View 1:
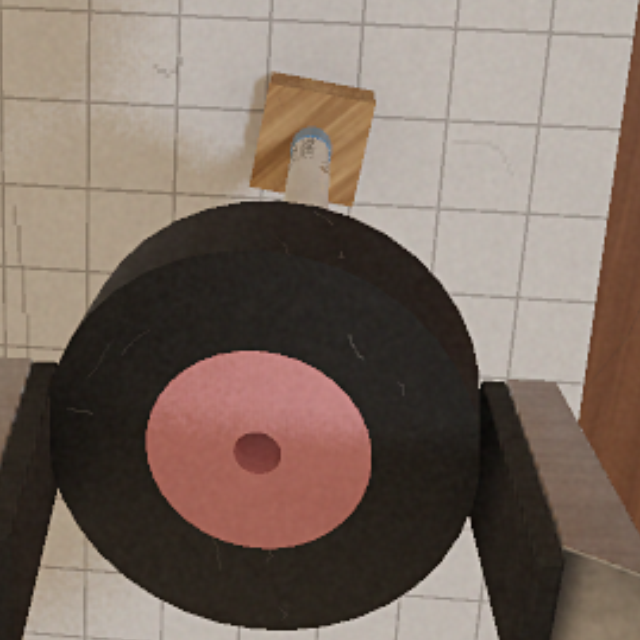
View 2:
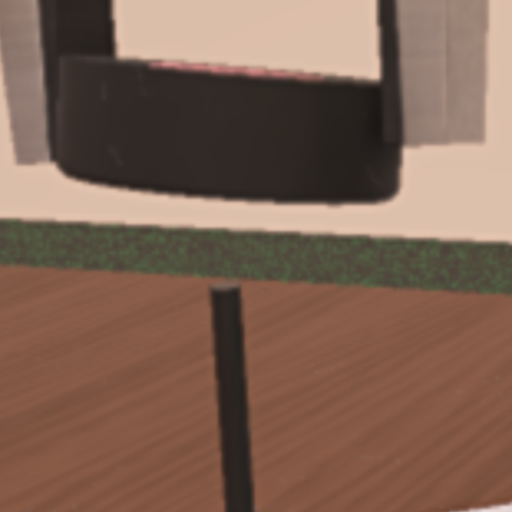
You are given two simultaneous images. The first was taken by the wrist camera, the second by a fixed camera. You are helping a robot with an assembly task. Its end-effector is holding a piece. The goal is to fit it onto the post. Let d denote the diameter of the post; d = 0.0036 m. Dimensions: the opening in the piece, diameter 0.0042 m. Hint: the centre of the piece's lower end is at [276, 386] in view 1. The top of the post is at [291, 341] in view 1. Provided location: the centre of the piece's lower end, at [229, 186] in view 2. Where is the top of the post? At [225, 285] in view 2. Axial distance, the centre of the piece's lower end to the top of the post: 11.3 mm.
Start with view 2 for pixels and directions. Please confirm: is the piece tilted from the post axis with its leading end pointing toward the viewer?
yes
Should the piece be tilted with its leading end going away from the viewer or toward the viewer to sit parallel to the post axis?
away
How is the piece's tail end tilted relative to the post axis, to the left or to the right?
right
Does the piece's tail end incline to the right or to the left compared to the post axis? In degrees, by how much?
7° right
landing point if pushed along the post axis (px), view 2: [236, 284]
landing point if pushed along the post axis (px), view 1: [281, 347]
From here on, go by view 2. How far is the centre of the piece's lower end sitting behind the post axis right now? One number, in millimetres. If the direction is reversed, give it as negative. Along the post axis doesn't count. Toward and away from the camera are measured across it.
0.1
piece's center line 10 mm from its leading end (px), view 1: [261, 437]
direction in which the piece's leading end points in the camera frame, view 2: [-0.08, 0.97, 0.23]
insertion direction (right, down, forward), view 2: [0.03, 0.95, 0.30]
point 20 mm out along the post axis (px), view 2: [213, 108]
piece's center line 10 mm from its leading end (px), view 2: [234, 95]
